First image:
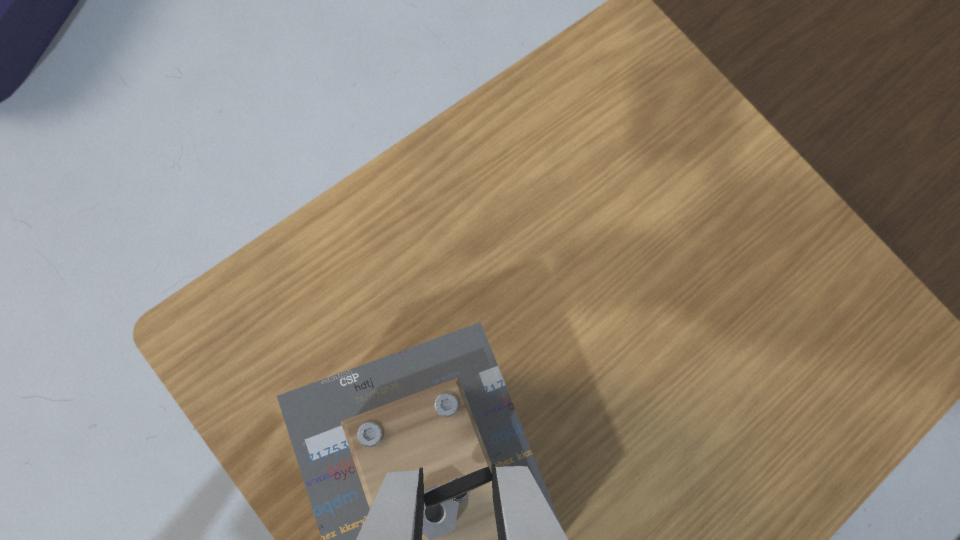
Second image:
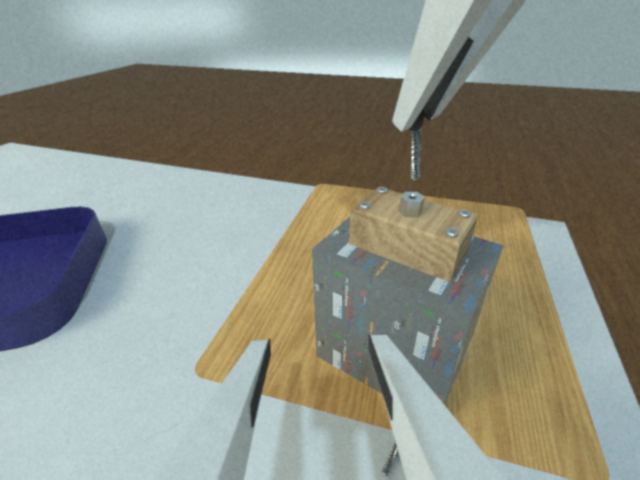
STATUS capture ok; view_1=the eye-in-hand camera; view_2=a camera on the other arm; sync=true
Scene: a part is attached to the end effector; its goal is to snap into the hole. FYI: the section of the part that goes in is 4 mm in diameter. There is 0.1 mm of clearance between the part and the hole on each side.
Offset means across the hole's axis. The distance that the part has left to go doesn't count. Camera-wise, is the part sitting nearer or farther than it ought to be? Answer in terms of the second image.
farther

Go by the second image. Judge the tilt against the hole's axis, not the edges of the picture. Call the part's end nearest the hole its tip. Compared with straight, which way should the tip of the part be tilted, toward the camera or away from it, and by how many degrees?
Toward the camera, 2°

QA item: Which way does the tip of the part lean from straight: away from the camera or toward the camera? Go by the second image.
The tip leans 2° away from the camera.

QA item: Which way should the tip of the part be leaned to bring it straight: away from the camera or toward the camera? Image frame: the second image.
The tip should be leaned 2° toward the camera.

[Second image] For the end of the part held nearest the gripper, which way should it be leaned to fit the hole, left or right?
right

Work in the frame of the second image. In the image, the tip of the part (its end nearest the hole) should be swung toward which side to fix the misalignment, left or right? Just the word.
left

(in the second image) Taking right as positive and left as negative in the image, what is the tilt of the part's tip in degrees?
6°
